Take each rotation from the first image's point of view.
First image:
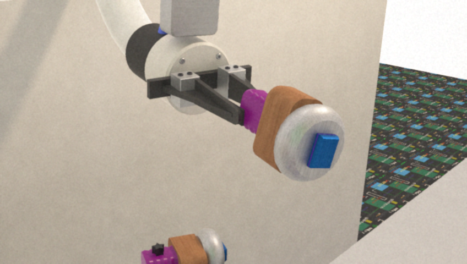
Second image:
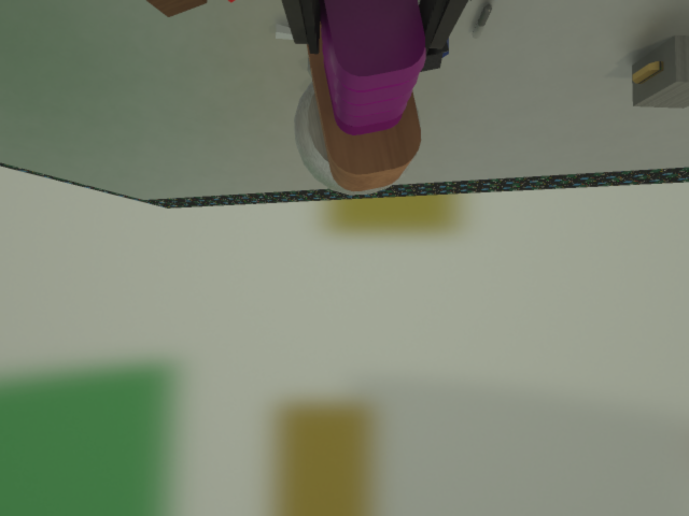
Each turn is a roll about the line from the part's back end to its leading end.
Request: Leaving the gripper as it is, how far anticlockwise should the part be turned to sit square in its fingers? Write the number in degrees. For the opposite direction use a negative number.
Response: 14

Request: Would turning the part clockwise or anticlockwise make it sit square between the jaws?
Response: anticlockwise
